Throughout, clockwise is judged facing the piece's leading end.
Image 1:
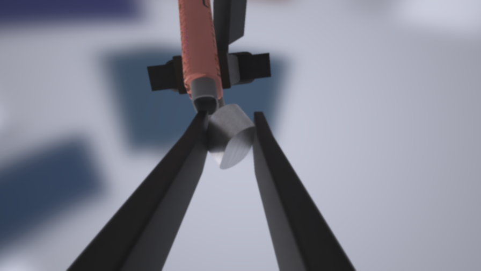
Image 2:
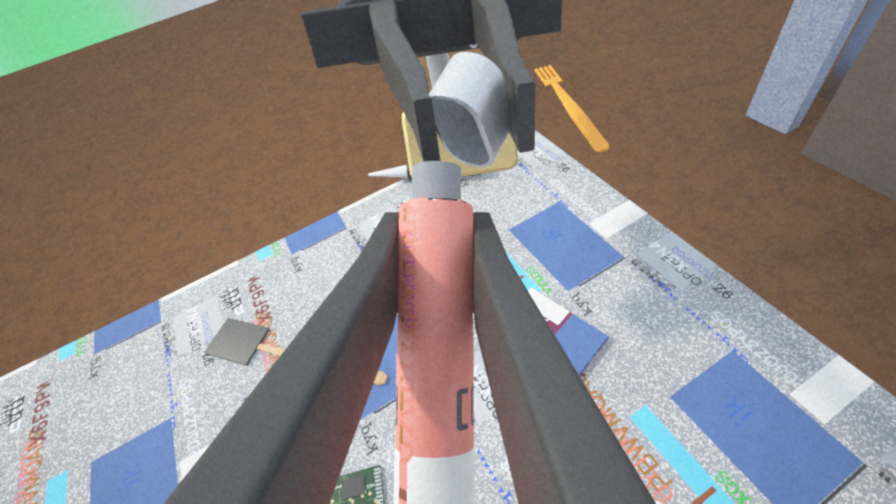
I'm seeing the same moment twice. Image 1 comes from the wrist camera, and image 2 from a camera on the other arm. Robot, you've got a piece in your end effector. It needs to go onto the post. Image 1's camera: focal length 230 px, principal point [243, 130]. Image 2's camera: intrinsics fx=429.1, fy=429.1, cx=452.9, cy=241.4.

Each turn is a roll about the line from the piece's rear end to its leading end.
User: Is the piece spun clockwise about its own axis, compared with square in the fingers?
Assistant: no

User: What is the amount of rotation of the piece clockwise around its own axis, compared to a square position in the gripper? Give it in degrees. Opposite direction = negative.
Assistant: -18
